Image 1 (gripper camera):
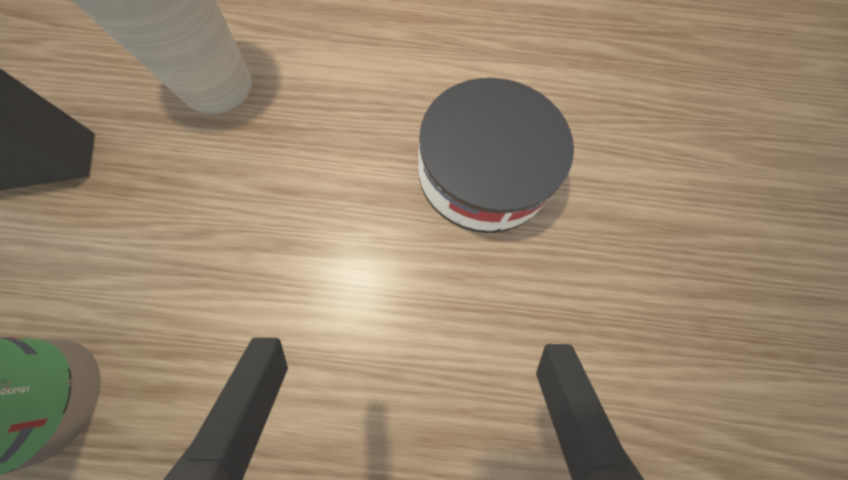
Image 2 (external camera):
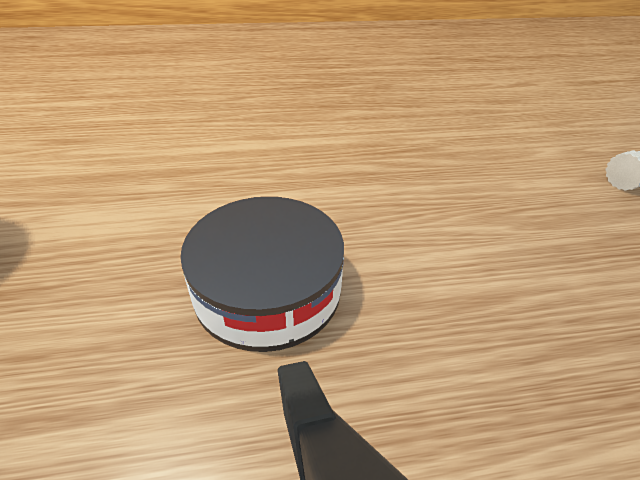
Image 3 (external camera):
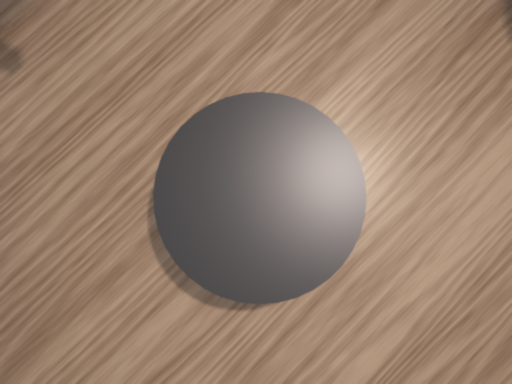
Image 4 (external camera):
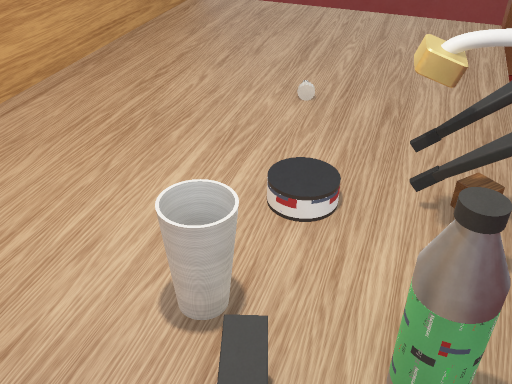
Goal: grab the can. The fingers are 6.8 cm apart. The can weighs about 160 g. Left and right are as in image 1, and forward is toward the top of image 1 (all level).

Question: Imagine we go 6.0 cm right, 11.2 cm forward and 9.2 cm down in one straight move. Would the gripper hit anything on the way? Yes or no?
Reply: Yes
